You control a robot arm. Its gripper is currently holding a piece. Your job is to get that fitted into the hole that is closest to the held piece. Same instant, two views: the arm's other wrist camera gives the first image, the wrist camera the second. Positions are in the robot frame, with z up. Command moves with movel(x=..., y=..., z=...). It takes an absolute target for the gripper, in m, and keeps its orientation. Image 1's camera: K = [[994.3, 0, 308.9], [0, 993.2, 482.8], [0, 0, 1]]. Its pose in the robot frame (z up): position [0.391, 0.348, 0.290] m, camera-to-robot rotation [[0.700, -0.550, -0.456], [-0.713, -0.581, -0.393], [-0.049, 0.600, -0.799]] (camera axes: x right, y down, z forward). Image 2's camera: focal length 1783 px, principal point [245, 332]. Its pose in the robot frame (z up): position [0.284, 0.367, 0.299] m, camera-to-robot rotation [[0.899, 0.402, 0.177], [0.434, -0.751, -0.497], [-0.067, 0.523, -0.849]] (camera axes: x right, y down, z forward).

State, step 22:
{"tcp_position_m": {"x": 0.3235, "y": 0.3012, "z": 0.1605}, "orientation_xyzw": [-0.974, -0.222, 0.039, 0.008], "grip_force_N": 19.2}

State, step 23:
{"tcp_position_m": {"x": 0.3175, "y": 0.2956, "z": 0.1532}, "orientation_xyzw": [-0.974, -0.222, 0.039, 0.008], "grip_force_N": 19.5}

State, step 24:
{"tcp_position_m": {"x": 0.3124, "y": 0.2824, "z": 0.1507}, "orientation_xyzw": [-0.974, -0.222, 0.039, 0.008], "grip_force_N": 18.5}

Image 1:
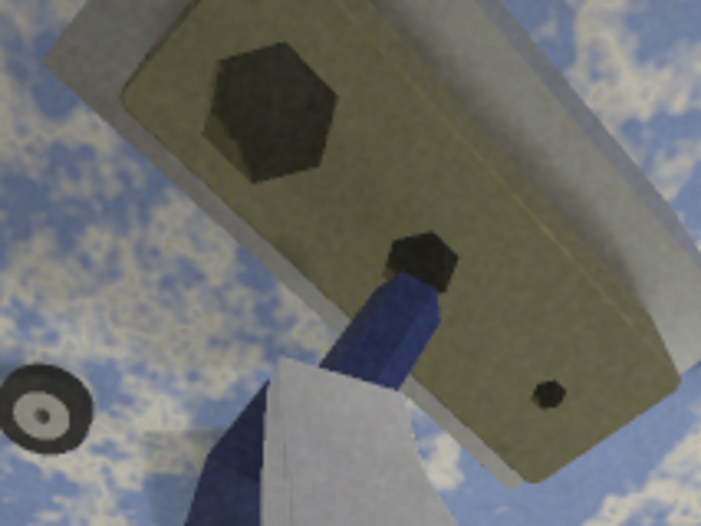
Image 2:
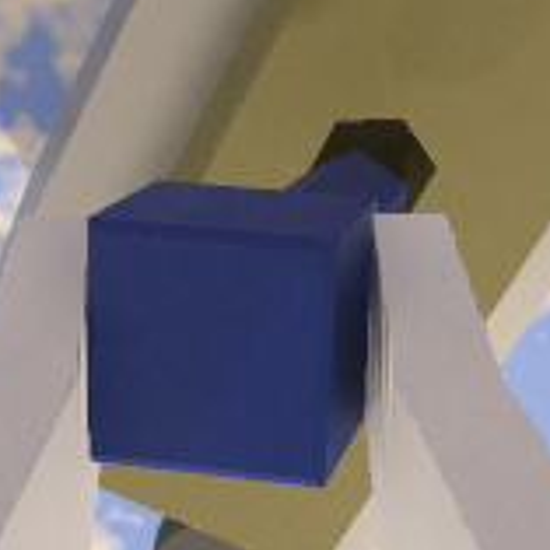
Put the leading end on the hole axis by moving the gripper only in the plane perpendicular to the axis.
movel(x=0.3156, y=0.2813, z=0.1507)
